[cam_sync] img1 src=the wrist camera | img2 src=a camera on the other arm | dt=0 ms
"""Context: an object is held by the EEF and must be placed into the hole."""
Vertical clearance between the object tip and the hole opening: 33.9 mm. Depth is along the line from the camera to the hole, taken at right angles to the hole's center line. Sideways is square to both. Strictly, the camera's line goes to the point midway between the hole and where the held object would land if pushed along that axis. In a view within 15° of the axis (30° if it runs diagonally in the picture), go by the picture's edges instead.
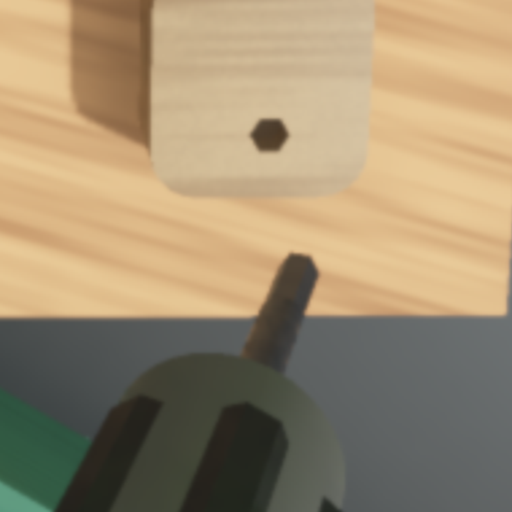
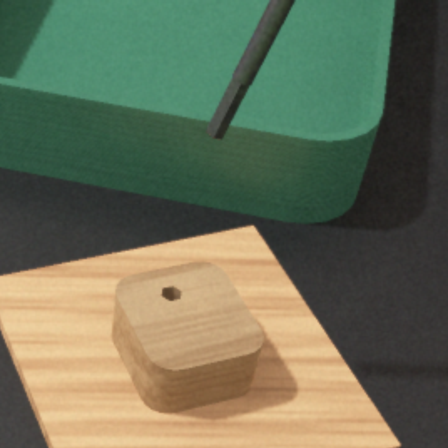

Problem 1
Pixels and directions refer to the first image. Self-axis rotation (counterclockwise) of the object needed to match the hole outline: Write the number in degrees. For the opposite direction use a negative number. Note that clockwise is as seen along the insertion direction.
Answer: 2
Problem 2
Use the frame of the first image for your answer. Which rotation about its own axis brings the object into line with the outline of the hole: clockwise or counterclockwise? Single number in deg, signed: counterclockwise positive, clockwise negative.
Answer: 2
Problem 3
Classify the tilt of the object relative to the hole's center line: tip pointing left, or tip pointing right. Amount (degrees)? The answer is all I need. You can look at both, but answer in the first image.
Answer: 17° right
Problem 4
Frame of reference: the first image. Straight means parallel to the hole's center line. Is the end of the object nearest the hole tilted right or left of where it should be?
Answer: right
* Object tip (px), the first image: [299, 268]
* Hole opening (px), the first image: [269, 135]
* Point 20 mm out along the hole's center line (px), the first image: [307, 205]
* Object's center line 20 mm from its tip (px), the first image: [259, 371]
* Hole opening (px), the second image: [171, 293]
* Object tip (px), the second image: [213, 134]
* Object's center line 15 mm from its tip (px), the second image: [257, 49]
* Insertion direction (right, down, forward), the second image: [-0.04, 0.62, 0.79]
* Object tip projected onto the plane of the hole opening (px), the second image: [187, 289]
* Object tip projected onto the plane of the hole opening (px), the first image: [236, 137]
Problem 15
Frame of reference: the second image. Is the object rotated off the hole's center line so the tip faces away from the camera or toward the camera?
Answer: Toward
